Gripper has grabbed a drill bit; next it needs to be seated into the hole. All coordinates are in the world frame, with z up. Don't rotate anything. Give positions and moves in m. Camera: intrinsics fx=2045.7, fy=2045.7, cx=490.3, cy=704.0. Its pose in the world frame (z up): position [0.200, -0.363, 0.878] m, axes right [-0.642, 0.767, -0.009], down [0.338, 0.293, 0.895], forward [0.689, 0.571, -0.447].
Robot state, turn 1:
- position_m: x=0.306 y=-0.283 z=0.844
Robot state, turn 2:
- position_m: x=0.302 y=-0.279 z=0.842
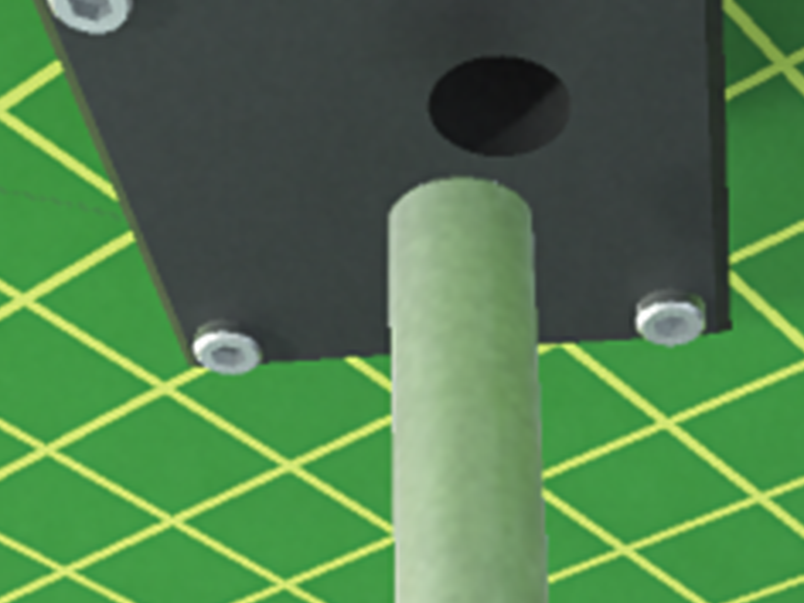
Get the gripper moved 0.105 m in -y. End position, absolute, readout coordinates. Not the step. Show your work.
Now at x=0.302 y=-0.279 z=0.842
Move by x=0.000 y=-0.105 z=0.000
x: 0.302 + 0.000 = 0.302
y: -0.279 - 0.105 = -0.384
z: 0.842 + 0.000 = 0.842
Answer: x=0.302 y=-0.384 z=0.842
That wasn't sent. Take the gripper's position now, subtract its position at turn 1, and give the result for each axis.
x=-0.004 y=0.004 z=-0.002
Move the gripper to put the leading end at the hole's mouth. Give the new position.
x=0.300 y=-0.277 z=0.832
